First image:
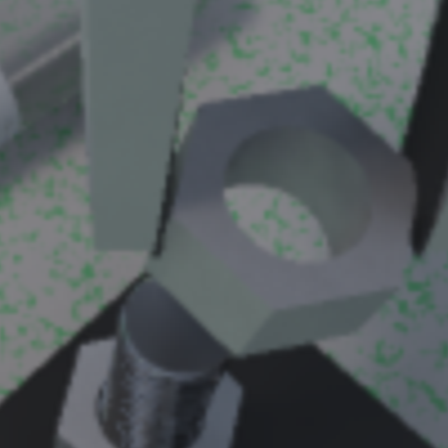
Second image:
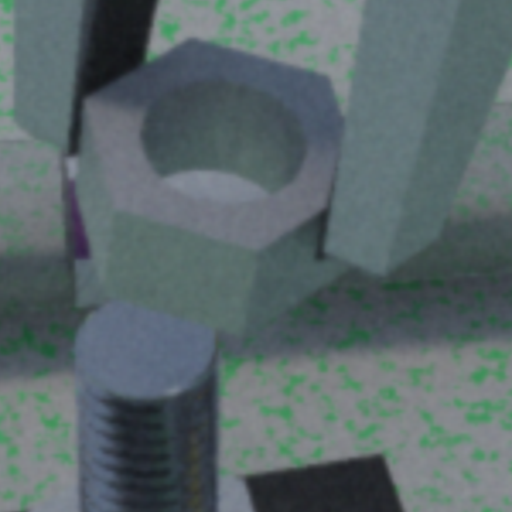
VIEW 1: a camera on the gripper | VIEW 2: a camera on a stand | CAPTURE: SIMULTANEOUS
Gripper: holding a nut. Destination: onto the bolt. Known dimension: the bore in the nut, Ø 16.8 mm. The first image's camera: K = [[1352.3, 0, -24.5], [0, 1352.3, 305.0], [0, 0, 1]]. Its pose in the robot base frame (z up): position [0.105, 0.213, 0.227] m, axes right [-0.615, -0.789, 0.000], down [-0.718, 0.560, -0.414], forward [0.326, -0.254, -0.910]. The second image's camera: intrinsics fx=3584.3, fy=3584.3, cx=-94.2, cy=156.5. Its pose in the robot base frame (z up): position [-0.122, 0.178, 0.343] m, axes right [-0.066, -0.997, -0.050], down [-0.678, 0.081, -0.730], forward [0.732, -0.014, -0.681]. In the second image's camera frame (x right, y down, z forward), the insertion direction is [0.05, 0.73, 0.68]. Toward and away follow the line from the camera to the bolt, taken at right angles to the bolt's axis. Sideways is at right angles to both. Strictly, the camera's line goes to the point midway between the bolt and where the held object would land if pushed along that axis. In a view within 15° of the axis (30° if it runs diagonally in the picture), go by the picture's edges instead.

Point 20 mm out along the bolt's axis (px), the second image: (146, 208)
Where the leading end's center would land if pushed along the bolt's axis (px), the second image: (208, 359)
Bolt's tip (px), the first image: (180, 322)
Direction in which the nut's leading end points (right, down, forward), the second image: [-0.04, 0.68, 0.73]
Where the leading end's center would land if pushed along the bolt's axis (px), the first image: (232, 313)
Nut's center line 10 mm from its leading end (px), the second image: (219, 164)
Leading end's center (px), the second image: (210, 230)
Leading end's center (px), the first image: (260, 247)
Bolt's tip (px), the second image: (147, 342)
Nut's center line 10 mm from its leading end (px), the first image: (287, 208)
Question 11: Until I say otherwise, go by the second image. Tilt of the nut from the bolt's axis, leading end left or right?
Left
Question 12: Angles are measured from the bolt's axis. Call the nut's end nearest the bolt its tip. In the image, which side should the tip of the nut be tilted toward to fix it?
Right
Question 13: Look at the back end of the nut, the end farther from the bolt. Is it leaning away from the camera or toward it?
Toward it
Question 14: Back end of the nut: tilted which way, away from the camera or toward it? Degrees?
Toward the camera, 4°
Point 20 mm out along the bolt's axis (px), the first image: (204, 253)
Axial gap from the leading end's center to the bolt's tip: 19.3 mm
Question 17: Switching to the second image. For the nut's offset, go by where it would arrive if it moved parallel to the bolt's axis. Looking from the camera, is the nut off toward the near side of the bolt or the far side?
Near side
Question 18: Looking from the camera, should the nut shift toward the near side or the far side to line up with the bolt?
Far side
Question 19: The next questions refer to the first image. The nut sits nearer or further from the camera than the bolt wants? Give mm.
Further, 3.8 mm.
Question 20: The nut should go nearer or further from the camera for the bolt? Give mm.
Nearer, 3.8 mm.
